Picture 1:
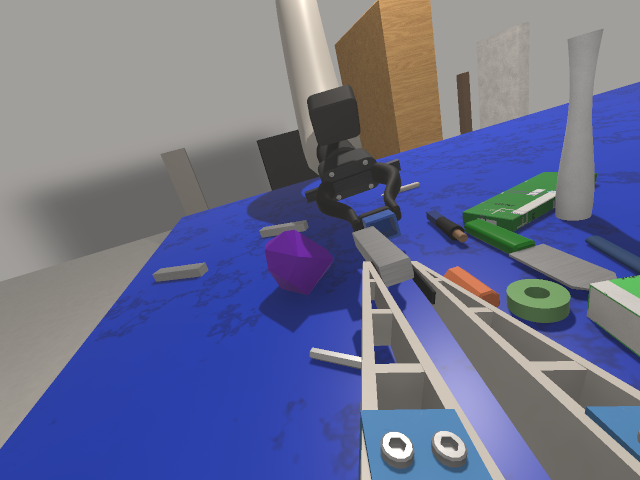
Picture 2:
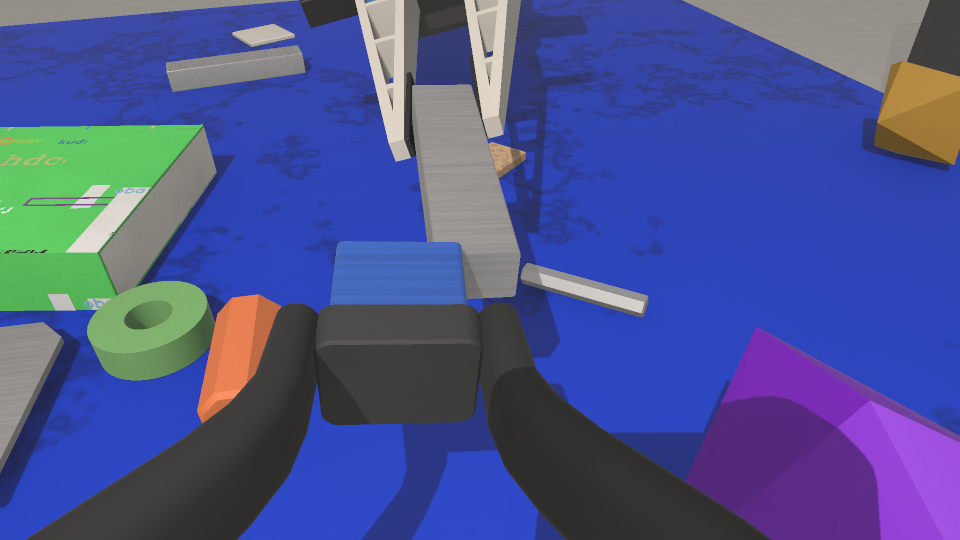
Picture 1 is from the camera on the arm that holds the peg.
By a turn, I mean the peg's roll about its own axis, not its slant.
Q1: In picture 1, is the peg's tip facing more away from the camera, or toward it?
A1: away

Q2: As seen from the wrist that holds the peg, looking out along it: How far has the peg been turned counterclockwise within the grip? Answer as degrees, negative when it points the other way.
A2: +17

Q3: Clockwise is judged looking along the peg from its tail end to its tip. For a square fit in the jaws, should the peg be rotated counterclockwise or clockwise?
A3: clockwise
